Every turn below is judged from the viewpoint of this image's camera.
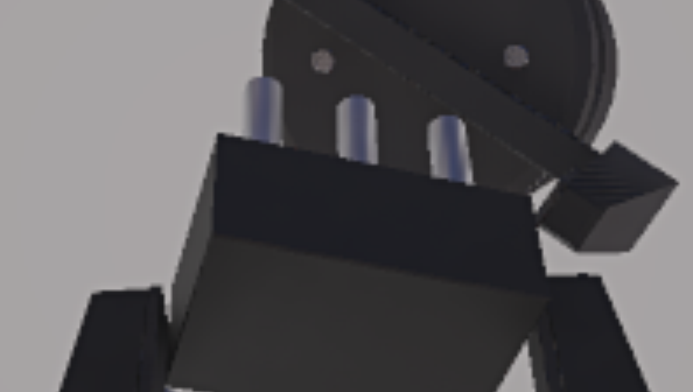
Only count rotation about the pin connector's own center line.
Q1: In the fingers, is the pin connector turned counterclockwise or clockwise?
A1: clockwise
